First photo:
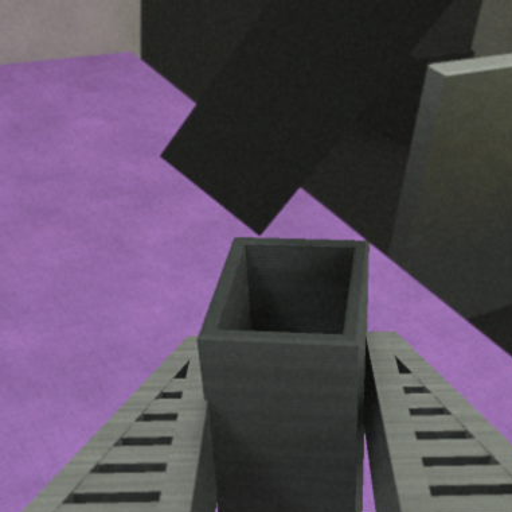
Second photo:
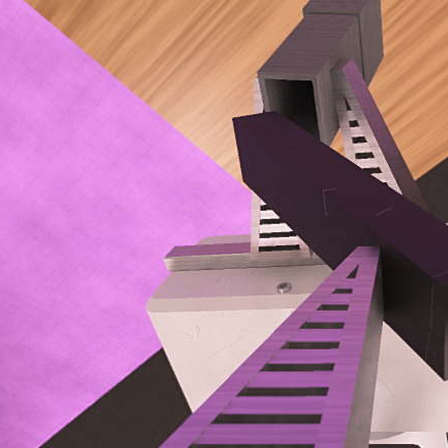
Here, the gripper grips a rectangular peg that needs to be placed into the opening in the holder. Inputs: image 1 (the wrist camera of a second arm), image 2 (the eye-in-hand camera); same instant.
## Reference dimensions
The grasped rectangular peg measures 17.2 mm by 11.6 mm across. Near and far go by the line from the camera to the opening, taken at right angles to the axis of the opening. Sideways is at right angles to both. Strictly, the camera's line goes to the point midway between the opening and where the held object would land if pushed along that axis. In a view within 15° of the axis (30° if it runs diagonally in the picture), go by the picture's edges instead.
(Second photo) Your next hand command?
Swing the rectangular peg's back end 24 deg to the left and 33 deg away from the viewer, pivoting on its tip. Roll it 2 deg anticlockwise, as seen from its back end. Shift the rectangular peg 3 mm to the right and 6 mm toward the viewer. Then slide it straight in.
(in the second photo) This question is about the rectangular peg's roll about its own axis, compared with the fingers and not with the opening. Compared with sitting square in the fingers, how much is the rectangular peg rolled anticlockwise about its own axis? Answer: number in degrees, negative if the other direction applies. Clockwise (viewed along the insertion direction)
0
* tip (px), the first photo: (226,173)
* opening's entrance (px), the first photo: (289,283)
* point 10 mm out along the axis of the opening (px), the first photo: (286,201)
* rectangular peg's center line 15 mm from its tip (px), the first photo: (320,49)
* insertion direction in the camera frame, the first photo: [0.03, 0.78, 0.62]
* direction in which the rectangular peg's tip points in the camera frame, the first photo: [-0.62, 0.65, 0.44]
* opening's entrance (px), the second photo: (293,113)
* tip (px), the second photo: (258,146)
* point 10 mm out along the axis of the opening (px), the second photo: (282,129)
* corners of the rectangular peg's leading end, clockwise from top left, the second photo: (231,117), (275,110), (283,172), (242,181)
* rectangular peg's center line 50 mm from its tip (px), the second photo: (337,210)
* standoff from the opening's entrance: 14 mm
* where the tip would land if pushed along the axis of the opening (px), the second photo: (275,122)
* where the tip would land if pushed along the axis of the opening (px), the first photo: (236,295)
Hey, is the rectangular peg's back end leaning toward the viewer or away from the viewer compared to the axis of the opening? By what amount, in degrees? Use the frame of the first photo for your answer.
away, 1 deg
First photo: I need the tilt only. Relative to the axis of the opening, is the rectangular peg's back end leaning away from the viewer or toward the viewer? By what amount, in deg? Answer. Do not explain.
away, 1 deg
